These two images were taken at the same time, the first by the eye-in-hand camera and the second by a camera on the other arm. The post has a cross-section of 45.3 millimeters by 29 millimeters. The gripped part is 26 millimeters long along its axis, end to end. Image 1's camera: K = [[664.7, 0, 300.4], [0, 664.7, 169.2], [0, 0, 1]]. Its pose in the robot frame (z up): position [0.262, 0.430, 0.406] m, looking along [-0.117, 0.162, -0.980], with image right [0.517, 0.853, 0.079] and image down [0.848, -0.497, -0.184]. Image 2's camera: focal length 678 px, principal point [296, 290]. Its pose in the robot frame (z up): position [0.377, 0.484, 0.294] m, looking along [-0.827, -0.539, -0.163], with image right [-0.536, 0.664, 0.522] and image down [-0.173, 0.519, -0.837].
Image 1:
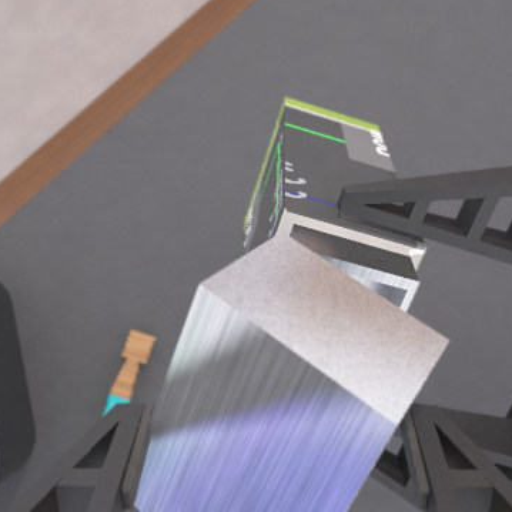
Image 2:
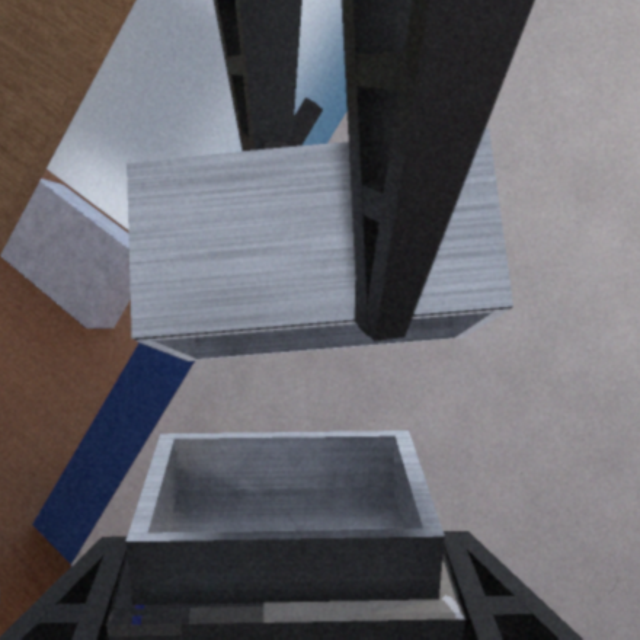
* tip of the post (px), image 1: [324, 347]
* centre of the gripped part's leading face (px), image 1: [311, 384]
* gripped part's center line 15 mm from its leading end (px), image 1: [272, 428]
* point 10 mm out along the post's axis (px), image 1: [326, 376]
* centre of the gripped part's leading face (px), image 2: [323, 339]
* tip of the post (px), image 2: [285, 478]
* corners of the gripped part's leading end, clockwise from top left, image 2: [132, 340], [513, 308], [464, 338], [187, 361]
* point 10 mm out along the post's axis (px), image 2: [284, 424]
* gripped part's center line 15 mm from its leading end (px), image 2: [315, 248]
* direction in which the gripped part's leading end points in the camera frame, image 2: [0.08, 0.98, -0.19]
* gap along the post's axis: 22.0 mm
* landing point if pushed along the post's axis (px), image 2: [321, 458]
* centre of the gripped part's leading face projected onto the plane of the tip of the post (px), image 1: [308, 318]
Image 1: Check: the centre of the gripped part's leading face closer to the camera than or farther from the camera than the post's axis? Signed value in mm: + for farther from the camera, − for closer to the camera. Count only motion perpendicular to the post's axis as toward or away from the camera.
-8.0
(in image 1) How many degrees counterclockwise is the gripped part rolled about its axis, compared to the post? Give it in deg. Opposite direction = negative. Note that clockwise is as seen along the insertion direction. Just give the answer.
-3
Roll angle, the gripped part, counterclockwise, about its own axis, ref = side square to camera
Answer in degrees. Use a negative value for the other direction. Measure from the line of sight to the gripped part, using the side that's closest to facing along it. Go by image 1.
12
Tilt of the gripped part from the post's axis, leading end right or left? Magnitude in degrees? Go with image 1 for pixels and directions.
29 degrees right
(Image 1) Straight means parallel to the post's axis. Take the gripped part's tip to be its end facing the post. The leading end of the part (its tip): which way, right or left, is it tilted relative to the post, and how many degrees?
Right, 29°
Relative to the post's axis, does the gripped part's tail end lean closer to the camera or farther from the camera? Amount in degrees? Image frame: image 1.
8 degrees closer
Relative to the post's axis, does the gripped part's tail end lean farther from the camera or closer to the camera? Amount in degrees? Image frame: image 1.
8 degrees closer
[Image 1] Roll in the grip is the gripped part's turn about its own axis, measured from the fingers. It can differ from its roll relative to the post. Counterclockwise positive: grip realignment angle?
+21°
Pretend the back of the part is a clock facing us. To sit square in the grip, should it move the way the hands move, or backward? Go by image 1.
It should move backward, 21°.
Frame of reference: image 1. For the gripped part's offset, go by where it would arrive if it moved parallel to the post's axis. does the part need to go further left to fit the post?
no
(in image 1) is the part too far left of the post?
yes
